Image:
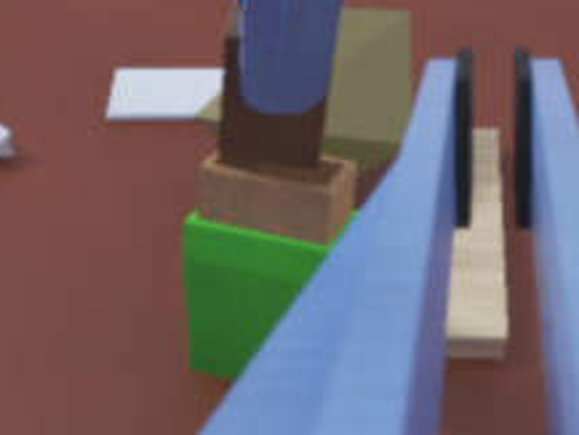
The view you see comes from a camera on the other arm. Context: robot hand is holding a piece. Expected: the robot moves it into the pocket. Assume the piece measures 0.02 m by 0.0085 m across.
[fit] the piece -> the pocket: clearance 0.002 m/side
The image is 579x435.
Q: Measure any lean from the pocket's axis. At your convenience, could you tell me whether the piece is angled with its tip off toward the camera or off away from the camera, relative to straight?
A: Away
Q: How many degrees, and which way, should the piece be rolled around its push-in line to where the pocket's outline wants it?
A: 14° clockwise.
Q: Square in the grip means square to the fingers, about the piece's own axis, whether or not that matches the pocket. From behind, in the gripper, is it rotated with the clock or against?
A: with
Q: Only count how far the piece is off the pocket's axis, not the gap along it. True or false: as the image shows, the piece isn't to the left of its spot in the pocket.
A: False
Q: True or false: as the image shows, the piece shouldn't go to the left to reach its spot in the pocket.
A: True
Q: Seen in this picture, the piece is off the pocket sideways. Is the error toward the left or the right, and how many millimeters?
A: Toward the left, 1.8 mm
